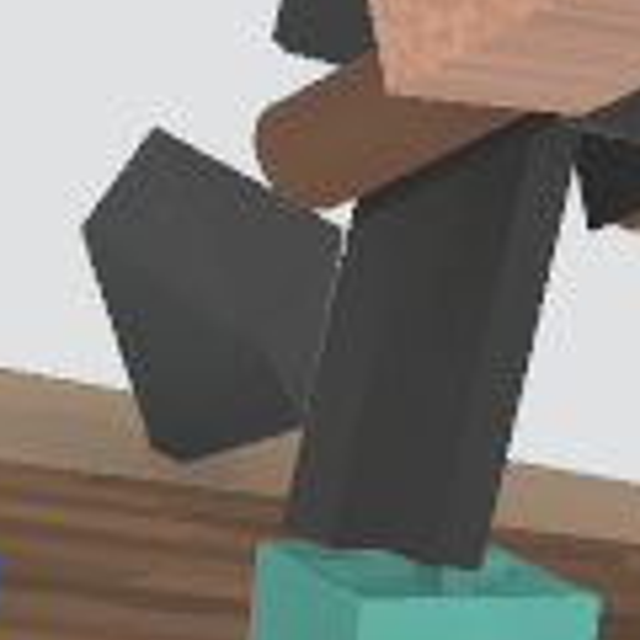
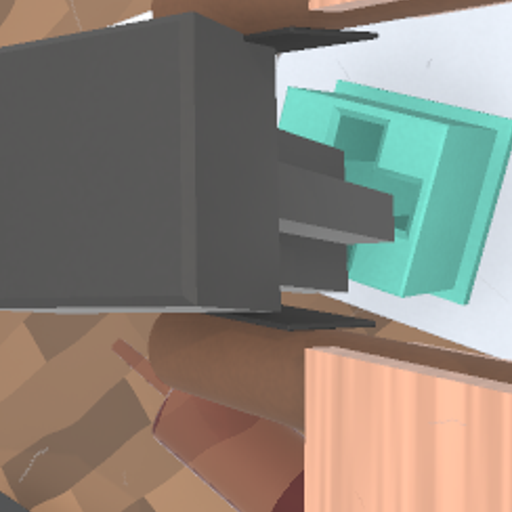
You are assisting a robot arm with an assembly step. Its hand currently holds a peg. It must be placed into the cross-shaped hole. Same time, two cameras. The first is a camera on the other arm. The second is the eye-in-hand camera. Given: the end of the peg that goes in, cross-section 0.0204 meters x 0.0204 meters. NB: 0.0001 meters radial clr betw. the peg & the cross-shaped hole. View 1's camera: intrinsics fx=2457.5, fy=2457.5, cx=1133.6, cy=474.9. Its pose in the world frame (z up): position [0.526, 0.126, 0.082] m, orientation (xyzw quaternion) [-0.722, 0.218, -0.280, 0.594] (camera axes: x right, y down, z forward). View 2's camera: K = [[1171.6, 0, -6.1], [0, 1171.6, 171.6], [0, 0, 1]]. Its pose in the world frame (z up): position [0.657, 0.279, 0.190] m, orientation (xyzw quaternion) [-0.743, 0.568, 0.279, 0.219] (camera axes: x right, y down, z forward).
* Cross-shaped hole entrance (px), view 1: [428, 568]
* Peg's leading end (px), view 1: [382, 542]
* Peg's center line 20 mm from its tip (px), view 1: [427, 346]
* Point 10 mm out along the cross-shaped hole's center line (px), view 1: [439, 471]
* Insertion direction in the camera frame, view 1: [-0.15, 0.98, 0.14]
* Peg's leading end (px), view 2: [324, 222]
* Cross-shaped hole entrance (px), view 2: [341, 188]
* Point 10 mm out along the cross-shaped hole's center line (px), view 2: [310, 188]
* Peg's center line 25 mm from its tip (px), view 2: [244, 205]
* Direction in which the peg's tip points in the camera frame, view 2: [0.63, 0.12, 0.77]
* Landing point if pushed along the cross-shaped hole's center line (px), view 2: [332, 221]
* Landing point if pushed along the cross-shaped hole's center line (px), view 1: [379, 569]
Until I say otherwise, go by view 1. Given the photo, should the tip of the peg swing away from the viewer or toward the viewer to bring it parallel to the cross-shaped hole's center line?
Away
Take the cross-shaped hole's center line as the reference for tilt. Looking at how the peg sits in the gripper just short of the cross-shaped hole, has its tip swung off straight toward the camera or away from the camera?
Its tip has swung 2° toward the camera.
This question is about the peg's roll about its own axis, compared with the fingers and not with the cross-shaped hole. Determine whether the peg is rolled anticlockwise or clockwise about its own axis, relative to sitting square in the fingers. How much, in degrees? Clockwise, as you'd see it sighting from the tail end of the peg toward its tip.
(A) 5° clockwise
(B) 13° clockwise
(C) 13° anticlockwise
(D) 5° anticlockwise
D
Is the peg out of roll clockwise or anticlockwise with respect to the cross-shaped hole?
Anticlockwise
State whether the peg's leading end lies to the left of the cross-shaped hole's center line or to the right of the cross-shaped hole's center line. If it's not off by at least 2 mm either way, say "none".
Left
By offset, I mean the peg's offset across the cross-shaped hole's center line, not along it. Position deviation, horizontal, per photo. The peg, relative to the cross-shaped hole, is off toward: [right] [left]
Left
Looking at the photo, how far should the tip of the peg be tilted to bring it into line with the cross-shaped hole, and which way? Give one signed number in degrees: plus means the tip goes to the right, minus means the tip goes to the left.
7°
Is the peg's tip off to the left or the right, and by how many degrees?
The left, 7°
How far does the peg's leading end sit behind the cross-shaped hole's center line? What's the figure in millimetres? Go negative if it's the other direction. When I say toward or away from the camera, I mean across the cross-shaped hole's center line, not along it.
-2.1
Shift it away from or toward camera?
Away
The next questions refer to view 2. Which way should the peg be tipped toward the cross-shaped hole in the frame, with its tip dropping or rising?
rising
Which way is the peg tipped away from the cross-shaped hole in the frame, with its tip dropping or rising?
dropping
